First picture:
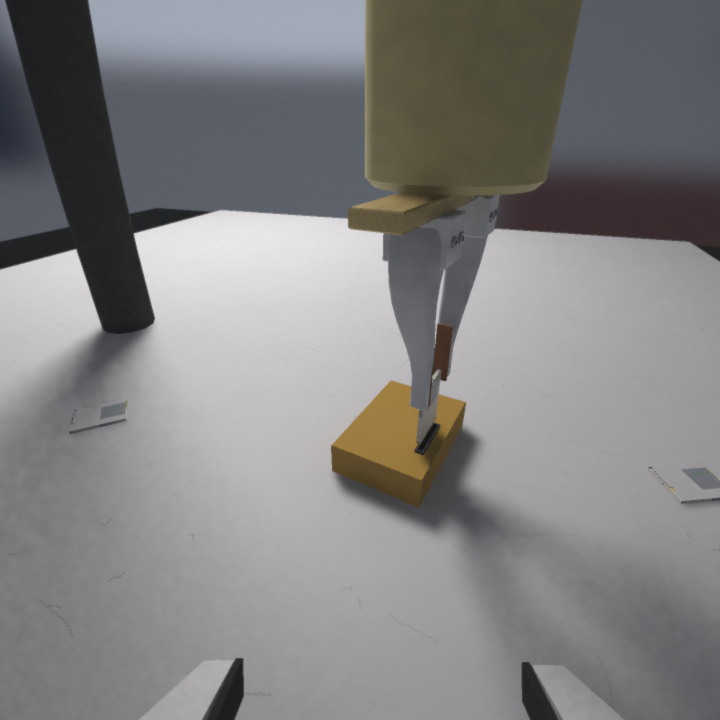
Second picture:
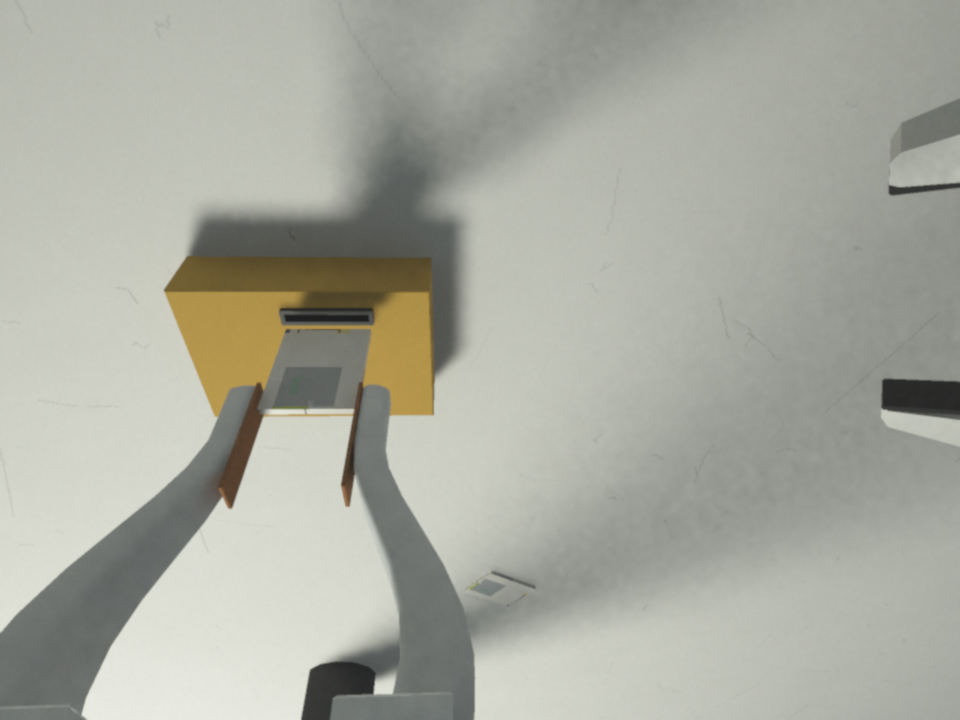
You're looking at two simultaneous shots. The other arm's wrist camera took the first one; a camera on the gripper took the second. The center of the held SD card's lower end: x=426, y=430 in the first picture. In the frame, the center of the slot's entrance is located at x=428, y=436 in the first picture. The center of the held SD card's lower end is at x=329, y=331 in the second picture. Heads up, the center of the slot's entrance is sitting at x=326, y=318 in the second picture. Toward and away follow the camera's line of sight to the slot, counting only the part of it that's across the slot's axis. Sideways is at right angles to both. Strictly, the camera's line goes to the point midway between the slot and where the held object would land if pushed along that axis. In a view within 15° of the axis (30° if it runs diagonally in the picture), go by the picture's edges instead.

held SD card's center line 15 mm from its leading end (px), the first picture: x=428, y=407
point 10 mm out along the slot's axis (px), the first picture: x=429, y=422
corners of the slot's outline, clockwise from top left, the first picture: x=433, y=423, x=438, y=425, x=422, y=451, x=417, y=449
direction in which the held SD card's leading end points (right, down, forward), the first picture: [0.00, 0.87, 0.49]
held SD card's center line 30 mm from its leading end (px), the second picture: x=309, y=405
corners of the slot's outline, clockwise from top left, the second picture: x=283, y=314, x=368, y=314, x=369, y=322, x=285, y=321
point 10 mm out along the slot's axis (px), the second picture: x=321, y=339
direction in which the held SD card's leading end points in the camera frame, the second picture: [-0.04, -0.65, 0.75]
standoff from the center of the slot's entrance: 5 mm
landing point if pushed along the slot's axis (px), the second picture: x=332, y=320
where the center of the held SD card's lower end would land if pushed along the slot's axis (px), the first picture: x=425, y=437
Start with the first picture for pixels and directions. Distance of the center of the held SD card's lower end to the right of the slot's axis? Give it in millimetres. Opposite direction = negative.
-1
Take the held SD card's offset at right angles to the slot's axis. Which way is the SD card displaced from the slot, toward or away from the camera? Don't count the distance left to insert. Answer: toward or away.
toward
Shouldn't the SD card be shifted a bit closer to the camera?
No
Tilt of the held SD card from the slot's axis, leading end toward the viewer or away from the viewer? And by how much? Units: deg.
0°
